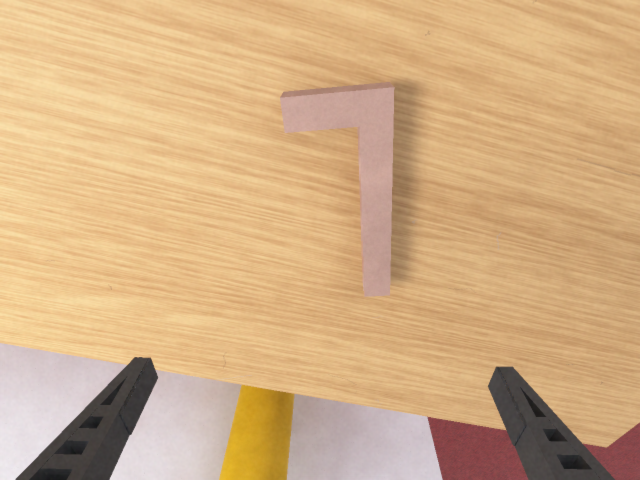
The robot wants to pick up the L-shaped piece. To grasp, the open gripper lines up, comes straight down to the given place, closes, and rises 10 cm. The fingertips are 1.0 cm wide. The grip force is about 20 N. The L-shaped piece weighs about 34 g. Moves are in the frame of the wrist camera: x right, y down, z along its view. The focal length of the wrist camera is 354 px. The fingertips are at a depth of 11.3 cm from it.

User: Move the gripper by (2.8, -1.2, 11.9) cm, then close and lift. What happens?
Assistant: It's held firmly, and lifts cleanly.

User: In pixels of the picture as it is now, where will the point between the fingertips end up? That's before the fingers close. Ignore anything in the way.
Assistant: (364, 285)

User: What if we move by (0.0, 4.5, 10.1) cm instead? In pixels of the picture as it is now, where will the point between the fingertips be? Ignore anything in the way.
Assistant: (321, 384)

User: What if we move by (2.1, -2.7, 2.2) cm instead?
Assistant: (376, 279)

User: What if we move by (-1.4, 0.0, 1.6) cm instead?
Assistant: (282, 356)

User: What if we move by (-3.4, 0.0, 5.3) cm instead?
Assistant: (248, 329)
